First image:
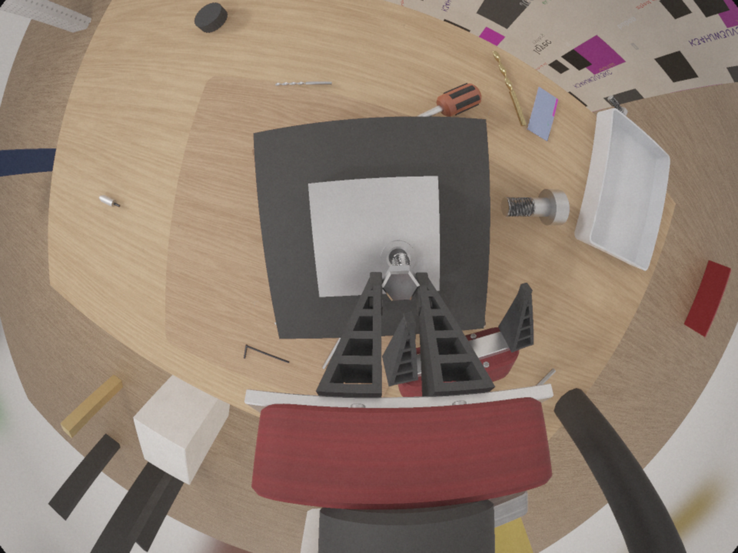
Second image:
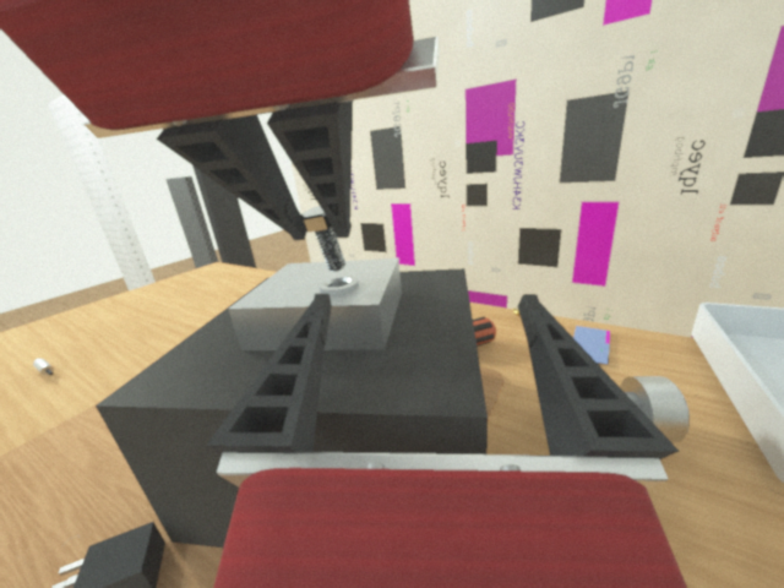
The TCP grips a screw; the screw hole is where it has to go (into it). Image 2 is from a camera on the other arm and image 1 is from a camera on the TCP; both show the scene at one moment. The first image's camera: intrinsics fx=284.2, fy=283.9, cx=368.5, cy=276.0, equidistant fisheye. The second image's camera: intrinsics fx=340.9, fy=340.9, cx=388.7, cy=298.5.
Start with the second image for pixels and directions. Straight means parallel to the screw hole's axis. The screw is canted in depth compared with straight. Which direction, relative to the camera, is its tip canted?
Away from the camera
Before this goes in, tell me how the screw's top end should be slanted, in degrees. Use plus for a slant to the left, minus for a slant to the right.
-9°
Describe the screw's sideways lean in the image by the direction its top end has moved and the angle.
Left, 9°
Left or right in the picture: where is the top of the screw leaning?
Left
